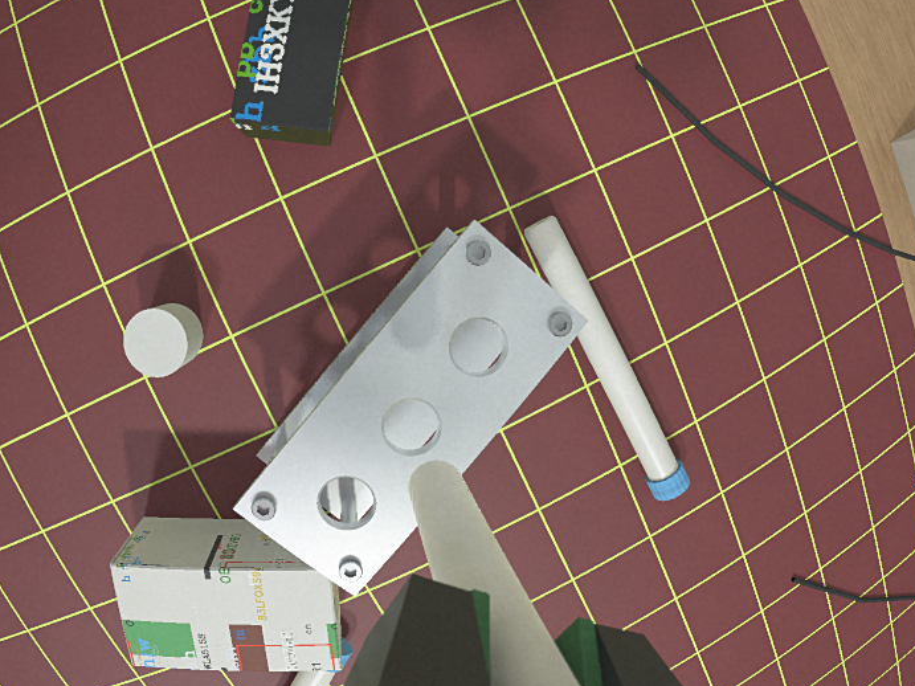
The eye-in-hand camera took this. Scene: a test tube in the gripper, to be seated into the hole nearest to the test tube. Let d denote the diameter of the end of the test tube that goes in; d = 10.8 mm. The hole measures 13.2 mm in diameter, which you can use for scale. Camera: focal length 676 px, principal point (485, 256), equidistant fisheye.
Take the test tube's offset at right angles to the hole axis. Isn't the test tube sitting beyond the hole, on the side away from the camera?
Yes
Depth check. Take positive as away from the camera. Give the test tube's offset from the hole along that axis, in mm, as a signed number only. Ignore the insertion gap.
+4
